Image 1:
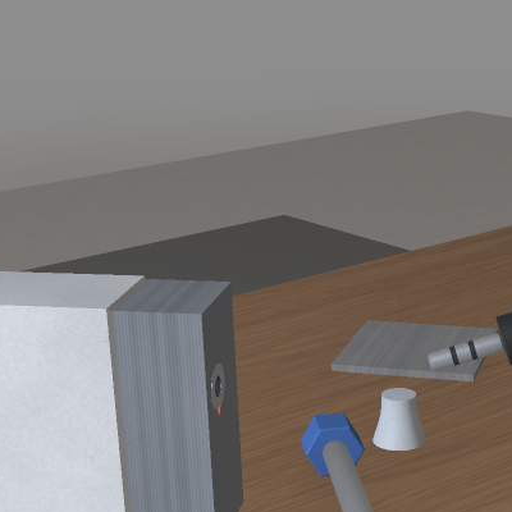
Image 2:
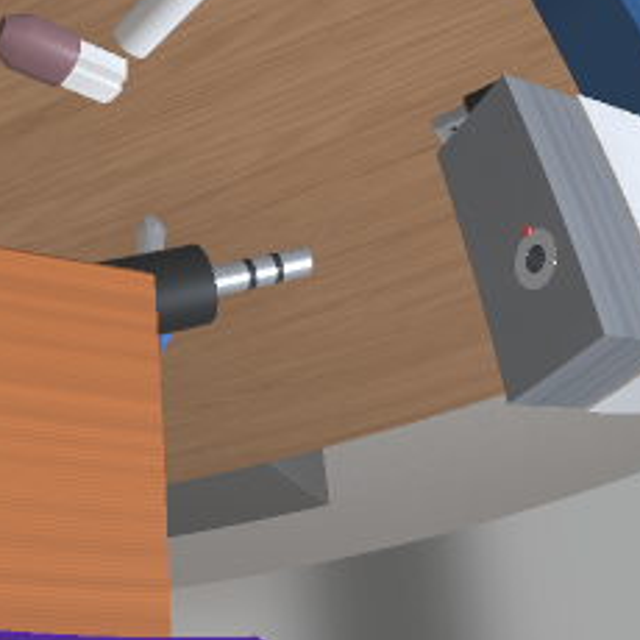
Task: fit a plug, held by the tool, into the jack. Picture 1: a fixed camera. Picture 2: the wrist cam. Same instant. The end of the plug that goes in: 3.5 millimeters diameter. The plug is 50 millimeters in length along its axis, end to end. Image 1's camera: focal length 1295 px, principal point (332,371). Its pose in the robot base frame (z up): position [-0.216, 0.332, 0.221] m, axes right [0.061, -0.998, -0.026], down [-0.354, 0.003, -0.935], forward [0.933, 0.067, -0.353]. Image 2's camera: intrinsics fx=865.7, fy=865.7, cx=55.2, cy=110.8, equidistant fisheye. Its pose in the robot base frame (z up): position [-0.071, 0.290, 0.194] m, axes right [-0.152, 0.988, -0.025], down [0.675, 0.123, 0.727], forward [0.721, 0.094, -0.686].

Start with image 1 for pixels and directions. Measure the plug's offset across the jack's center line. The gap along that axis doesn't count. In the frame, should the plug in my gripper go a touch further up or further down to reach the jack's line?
down

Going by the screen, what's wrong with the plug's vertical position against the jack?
It's high

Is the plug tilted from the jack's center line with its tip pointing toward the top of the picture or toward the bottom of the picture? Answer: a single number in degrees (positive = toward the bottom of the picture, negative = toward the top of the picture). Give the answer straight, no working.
19

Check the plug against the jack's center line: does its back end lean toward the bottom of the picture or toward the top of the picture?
up

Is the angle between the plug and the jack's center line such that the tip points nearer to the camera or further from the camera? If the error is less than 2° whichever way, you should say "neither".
nearer

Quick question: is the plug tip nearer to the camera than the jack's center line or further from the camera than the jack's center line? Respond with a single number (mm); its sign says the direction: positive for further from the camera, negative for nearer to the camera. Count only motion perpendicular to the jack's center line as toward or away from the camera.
-2.1

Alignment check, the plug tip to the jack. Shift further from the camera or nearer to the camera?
further
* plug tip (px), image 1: (429,363)
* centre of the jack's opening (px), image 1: (217,386)
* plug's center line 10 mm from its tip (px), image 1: (482,347)
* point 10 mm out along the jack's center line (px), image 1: (268,388)
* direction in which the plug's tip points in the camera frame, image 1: [-0.95, 0.29, 0.09]
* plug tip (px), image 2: (308,260)
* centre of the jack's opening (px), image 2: (535,259)
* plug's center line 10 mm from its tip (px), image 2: (232,277)
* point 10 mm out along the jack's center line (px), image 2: (486,250)
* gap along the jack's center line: 40.7 mm
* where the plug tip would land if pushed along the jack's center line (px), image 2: (546,298)
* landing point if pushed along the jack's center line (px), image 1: (216,353)

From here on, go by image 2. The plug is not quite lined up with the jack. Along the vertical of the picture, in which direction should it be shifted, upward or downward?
Upward

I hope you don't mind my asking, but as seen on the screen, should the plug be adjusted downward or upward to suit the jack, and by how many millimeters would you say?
Upward, 5.3 mm
